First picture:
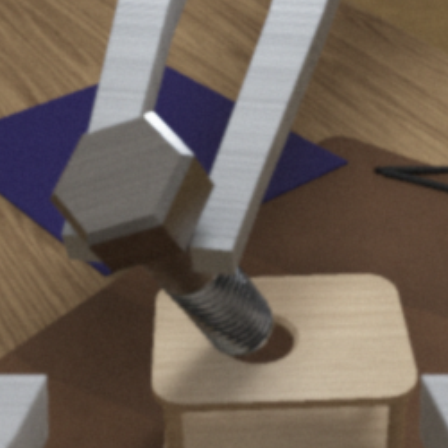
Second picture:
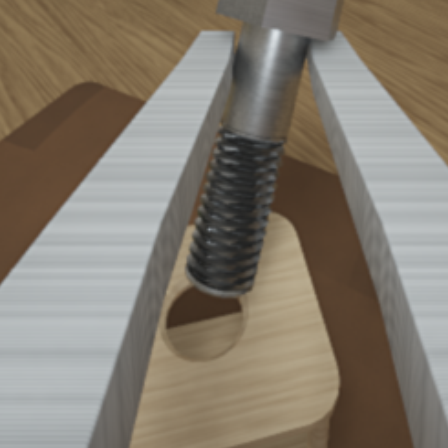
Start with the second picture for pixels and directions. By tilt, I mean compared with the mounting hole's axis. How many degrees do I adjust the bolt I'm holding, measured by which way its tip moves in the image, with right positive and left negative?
18°

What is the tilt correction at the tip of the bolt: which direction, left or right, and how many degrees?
Right, 18°

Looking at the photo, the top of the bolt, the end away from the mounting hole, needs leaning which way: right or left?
left

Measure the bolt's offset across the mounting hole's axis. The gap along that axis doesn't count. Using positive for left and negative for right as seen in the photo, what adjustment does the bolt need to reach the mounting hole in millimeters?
+4.5 mm

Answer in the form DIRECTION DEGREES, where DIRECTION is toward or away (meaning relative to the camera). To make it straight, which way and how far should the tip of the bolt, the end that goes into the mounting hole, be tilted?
away 26

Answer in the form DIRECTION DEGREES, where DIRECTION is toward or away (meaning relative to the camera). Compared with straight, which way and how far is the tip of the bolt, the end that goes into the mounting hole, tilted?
toward 26

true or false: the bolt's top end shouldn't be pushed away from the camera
true

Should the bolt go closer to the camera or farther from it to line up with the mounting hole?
Closer

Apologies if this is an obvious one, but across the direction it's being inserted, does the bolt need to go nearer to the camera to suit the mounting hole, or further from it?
nearer
